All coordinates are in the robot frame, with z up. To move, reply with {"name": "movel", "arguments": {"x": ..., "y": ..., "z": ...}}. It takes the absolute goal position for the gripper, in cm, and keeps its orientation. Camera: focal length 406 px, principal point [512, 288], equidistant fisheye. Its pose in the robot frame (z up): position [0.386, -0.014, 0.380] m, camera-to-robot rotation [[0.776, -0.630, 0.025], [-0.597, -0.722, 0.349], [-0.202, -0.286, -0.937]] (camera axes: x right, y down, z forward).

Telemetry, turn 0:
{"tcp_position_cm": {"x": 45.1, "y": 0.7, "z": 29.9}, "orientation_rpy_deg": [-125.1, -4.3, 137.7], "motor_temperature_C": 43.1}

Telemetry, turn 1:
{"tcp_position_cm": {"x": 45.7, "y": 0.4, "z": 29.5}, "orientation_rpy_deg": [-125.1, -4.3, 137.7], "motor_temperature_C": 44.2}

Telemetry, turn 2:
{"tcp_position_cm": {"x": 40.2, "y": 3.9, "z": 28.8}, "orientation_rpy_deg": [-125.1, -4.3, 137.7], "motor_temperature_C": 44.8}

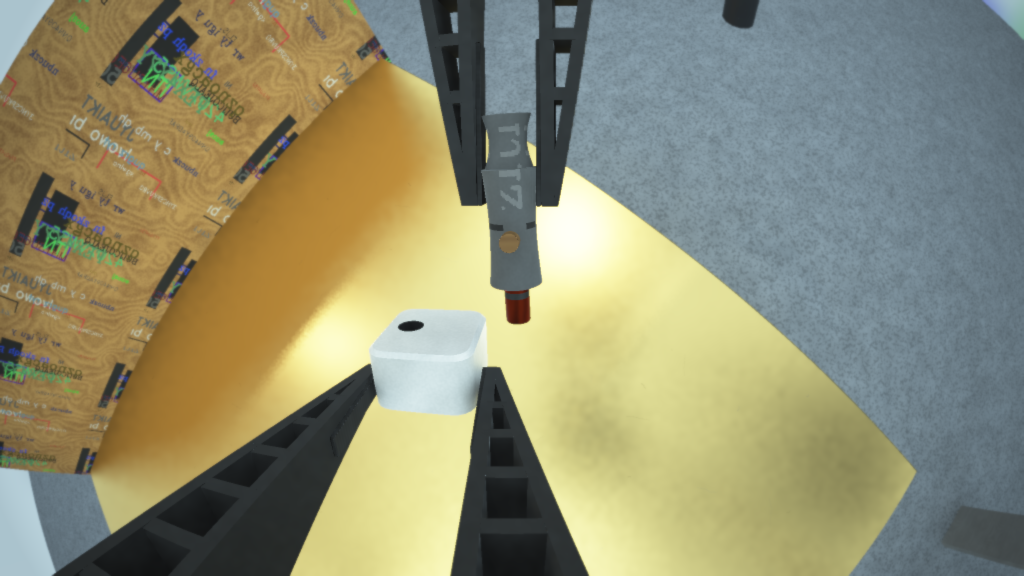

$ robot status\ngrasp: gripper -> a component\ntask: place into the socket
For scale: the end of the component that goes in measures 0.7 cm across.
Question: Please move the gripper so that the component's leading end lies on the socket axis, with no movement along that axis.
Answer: {"name": "movel", "arguments": {"x": 37.7, "y": 6.4, "z": 28.8}}
